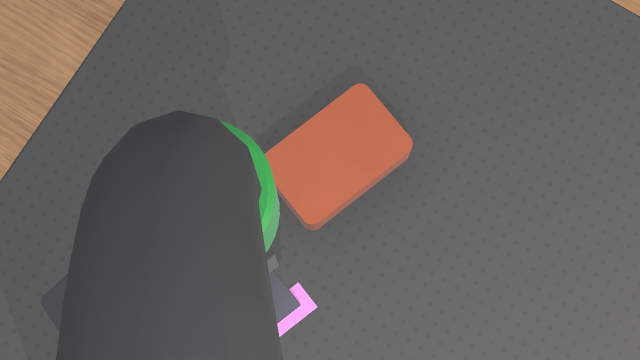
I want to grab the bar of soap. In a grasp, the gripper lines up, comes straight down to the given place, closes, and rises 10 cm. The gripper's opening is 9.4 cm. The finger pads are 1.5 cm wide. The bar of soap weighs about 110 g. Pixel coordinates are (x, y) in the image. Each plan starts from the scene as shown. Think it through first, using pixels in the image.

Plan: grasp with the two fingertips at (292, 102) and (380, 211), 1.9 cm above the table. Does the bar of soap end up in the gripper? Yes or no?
Way in: clear.
The fingers overlap it by 0.8 cm from their tips.
Width at the pads: 5.7 cm
Once gripped, the pads press on it head-on.
Weight: about 110 g
Center of mass: (336, 157), 0.1 cm horizontally from the middle of where it's gripped
The pads can hold that.
Answer: Yes

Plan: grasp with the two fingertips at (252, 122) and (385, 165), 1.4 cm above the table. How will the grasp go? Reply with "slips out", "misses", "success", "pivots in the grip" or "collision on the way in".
Way in: a finger hits the bar of soap at (392, 152).
Answer: collision on the way in

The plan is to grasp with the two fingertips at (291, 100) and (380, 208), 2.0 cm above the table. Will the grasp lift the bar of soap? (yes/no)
Way in: clear.
The fingers overlap it by 0.6 cm from their tips.
Width at the pads: 5.7 cm
Once gripped, the pads press on it head-on.
Weight: about 110 g
Center of mass: (336, 157), 0.0 cm horizontally from the middle of where it's gripped
The pads can hold that.
Answer: yes

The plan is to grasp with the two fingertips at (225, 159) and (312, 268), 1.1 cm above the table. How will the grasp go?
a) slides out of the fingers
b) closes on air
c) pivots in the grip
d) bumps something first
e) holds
Way in: clear.
Between the pads: nothing. They close 0.7 cm to the side of it.
Answer: b

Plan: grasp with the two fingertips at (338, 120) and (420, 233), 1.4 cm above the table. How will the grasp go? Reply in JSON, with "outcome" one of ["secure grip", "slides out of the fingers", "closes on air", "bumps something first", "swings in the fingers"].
Way in: a finger hits the bar of soap at (328, 119).
Answer: {"outcome": "bumps something first"}

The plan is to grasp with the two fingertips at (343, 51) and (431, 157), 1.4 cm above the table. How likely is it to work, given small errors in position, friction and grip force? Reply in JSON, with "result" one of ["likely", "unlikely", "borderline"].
Way in: clear.
The fingers overlap it by 1.2 cm from their tips.
They only catch its edge, so the first finger pushes it aside.
Answer: {"result": "unlikely"}
